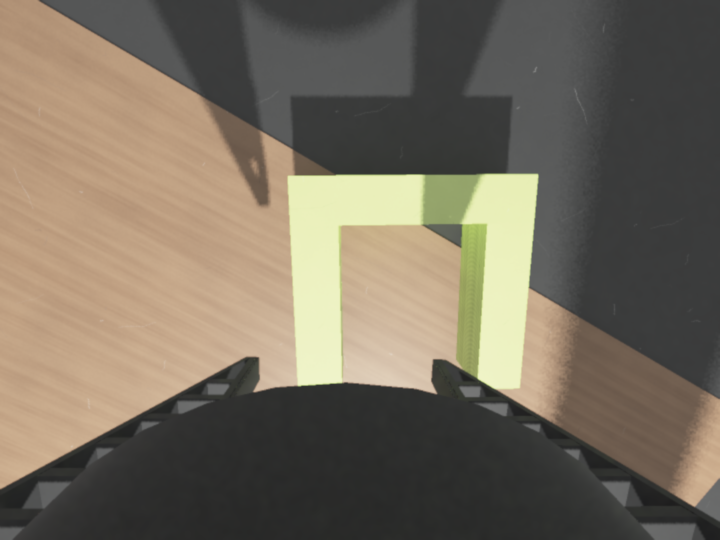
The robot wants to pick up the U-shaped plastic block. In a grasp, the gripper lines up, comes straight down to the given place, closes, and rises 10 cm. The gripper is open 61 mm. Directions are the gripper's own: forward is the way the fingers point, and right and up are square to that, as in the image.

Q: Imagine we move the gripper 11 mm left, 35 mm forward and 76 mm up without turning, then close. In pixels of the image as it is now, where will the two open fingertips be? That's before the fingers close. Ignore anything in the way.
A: (252, 156) and (397, 161)

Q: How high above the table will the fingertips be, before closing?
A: 14 mm

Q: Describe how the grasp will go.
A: The fingers miss it, and close on air.
